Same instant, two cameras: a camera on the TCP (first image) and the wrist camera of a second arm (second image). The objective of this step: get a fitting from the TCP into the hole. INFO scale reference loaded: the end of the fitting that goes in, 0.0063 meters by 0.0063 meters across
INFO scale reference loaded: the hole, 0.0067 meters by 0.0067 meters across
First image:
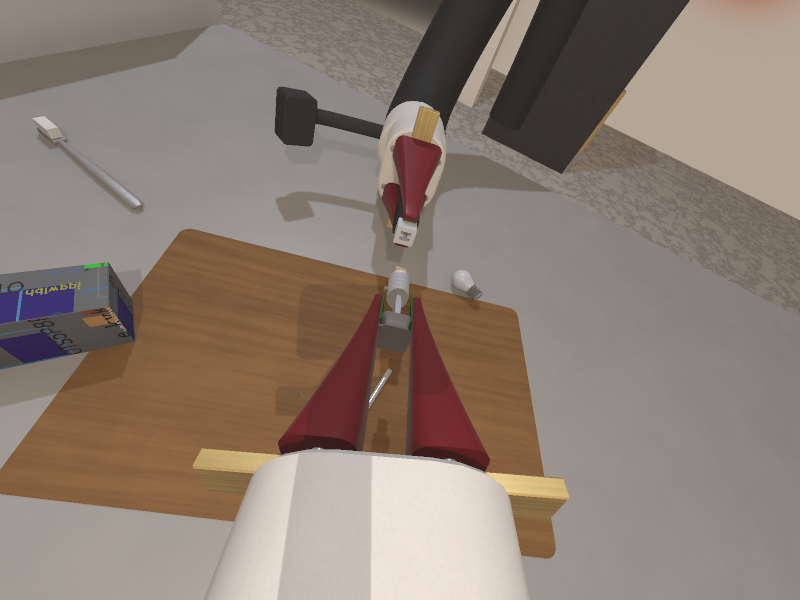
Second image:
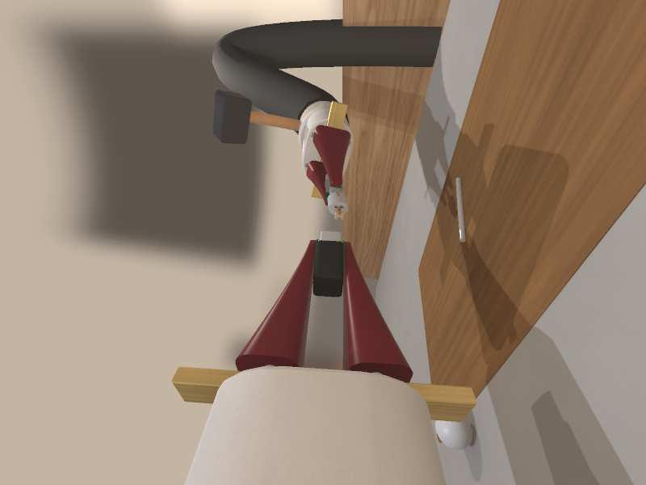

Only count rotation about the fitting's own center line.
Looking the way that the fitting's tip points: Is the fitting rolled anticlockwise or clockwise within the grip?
Clockwise
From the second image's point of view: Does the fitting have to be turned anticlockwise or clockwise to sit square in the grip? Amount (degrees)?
11° clockwise
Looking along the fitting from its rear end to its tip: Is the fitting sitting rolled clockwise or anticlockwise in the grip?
Clockwise
